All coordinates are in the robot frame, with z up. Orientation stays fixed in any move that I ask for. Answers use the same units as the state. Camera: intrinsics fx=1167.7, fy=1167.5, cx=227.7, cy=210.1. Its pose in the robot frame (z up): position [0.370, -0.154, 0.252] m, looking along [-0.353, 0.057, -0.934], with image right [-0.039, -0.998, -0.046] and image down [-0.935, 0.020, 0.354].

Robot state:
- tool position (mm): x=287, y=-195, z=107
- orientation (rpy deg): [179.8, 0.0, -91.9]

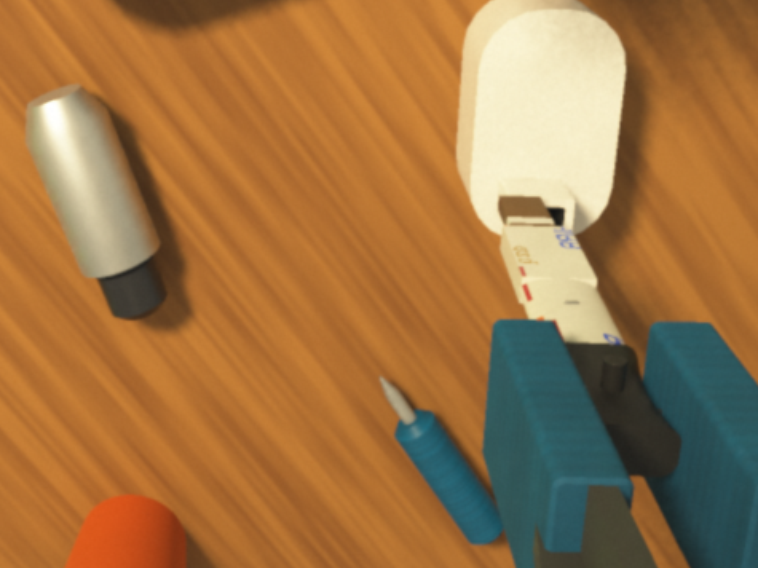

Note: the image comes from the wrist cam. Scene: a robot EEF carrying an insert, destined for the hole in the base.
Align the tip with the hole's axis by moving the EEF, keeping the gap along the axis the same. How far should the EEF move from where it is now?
x=-3, y=-5, z=0
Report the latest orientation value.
[179.8, 0.0, -91.9]
